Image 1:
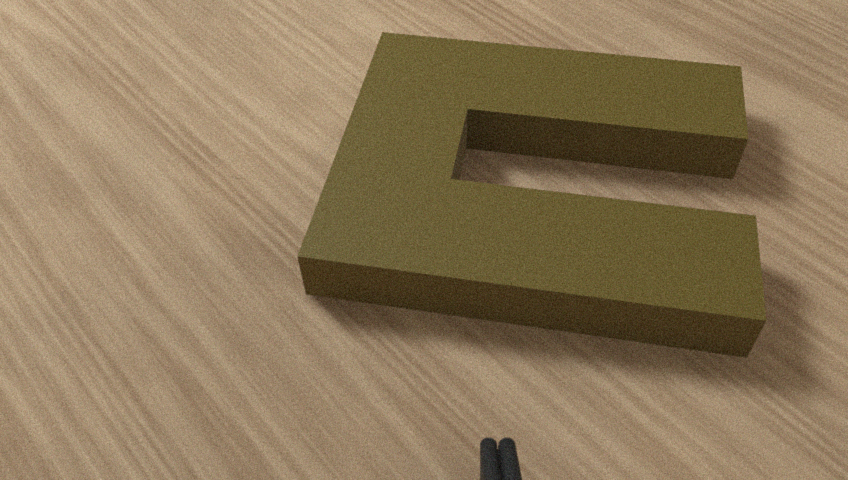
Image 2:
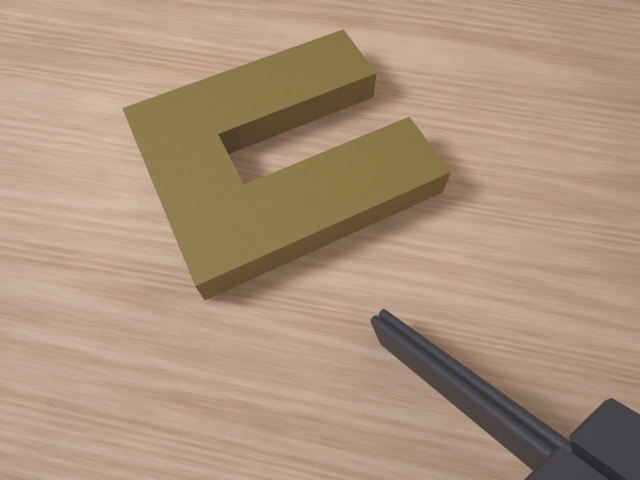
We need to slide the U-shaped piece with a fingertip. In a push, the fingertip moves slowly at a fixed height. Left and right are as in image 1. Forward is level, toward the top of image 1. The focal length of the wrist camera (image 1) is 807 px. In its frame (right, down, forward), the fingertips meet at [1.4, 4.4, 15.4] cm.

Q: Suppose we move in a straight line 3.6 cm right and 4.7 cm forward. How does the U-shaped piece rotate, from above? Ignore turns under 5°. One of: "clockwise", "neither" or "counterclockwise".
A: counterclockwise
